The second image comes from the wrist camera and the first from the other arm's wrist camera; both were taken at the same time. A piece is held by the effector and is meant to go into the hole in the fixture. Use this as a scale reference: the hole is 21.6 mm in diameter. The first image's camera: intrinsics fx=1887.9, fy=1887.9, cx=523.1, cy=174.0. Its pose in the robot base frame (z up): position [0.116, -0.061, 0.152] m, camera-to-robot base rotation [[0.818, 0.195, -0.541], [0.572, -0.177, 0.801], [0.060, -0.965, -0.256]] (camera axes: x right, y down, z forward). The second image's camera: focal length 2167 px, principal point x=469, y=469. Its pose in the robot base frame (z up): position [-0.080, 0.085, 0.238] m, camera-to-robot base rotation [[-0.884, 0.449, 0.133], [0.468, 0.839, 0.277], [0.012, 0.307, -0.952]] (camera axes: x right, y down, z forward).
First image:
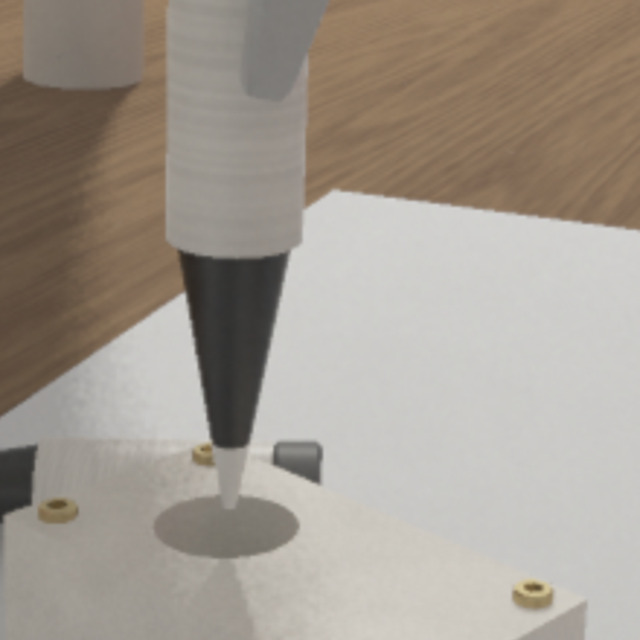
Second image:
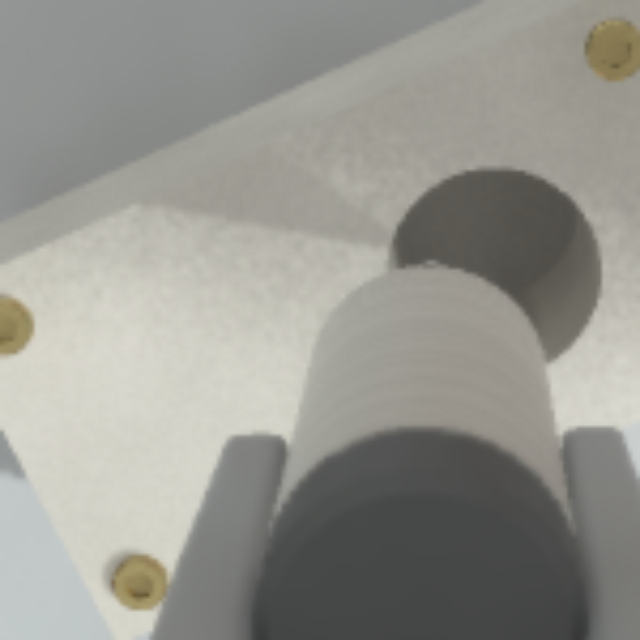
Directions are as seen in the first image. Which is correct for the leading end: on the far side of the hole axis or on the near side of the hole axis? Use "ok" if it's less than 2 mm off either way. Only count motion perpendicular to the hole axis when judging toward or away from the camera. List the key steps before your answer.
The first image: leading end at x=229, y=506, hole at x=226, y=525
The second image: leading end at x=431, y=270, hole at x=494, y=274
Let g be the gap along the axis, d the offset away from the first image's camera, and s the offset to the right in the first image
s ≈ 0.3 mm
In the first image it looks 2.7 mm out along the axis: 0.9 g + 0.43 d = 2.7
In the second image it looks -6.0 mm across the axis (right is positive): 0.91 d - 0.42 s = -6.0
Solving: g = 6.1 mm, d = -6.5 mm
=> Near side
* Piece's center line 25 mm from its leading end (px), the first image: x=232, y=344
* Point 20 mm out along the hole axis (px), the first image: x=229, y=399
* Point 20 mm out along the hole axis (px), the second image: x=499, y=323
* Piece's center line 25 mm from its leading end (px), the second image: x=429, y=333
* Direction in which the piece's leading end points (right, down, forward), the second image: [-0.01, -0.30, 0.95]
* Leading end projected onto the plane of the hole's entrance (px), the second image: x=431, y=257
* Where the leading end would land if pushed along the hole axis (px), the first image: x=228, y=545
